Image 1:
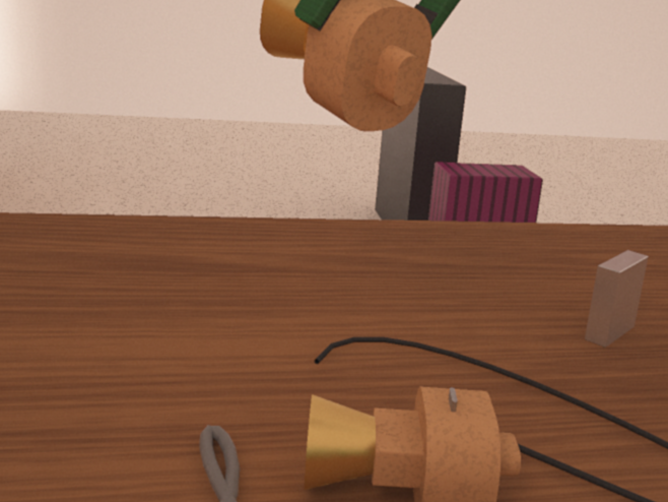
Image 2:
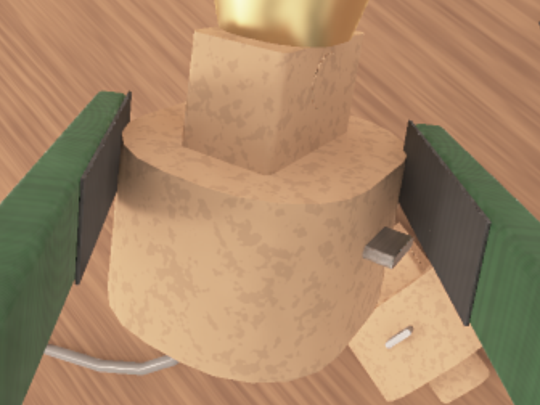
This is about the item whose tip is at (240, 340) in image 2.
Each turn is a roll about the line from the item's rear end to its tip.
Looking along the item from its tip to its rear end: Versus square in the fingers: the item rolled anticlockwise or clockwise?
Anticlockwise
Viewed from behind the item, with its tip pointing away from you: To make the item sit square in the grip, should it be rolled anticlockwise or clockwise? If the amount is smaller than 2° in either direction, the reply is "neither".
Anticlockwise
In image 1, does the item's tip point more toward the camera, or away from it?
Toward
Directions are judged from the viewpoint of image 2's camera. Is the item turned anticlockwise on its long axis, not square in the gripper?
No
